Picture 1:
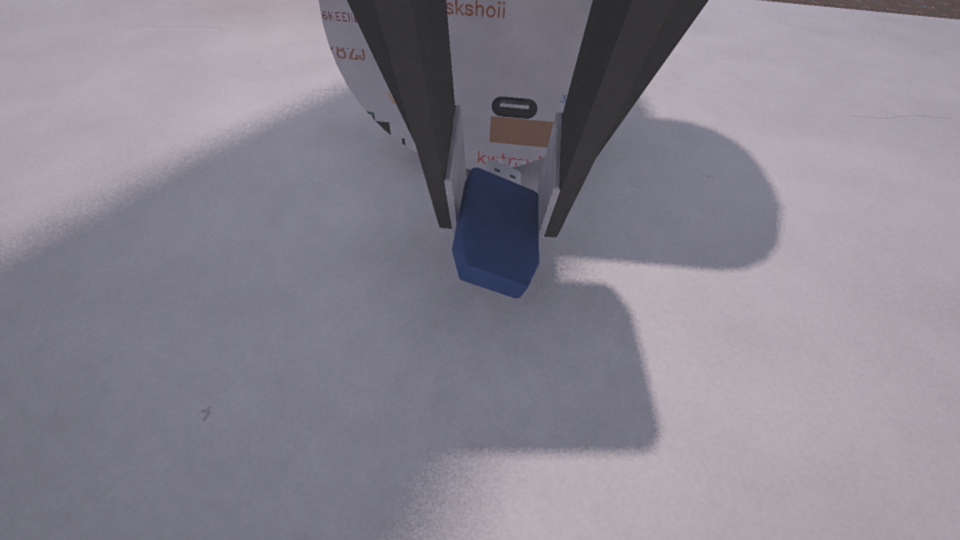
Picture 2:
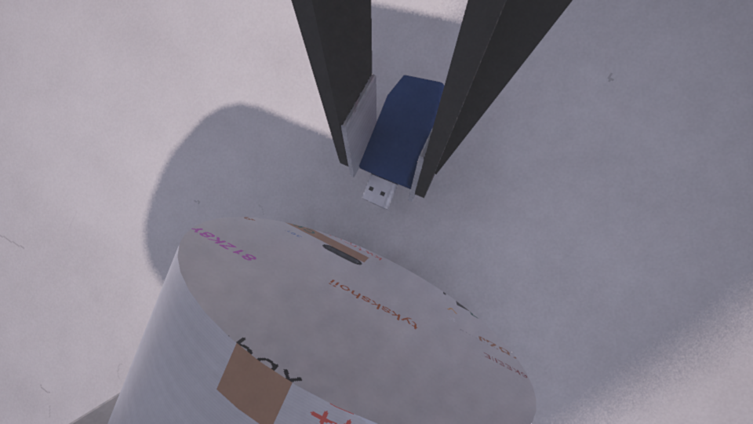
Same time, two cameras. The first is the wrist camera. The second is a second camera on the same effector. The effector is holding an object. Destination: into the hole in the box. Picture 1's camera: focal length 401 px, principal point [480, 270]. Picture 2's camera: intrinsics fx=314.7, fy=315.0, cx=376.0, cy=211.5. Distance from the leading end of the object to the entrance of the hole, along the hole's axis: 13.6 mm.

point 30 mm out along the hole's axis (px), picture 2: [395, 138]
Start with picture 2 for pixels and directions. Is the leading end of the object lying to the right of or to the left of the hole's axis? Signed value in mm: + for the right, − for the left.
2.0
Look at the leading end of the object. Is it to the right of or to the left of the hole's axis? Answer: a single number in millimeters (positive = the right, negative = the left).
2.0
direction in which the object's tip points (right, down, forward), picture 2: [-0.38, 0.92, 0.09]
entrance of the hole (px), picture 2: [342, 254]
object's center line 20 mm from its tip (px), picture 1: [497, 230]
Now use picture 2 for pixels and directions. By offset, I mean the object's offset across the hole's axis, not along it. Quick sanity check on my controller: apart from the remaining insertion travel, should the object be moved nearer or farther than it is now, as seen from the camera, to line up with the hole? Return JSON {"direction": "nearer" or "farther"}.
{"direction": "nearer"}
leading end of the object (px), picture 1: [503, 169]
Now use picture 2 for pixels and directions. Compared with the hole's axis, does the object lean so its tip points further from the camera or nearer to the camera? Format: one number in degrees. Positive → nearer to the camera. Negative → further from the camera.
0
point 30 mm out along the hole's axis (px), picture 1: [502, 186]
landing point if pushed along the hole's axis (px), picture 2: [352, 251]
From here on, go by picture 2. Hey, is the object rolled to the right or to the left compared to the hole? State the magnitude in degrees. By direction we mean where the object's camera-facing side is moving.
21° left
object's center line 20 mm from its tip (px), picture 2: [404, 130]
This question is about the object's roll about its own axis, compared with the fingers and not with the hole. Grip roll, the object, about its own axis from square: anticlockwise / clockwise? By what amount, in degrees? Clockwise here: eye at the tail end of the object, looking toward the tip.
21° clockwise
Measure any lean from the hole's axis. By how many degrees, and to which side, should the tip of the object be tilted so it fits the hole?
2° to the left
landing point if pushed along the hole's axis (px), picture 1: [508, 137]
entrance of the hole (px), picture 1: [514, 107]
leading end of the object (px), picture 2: [374, 203]
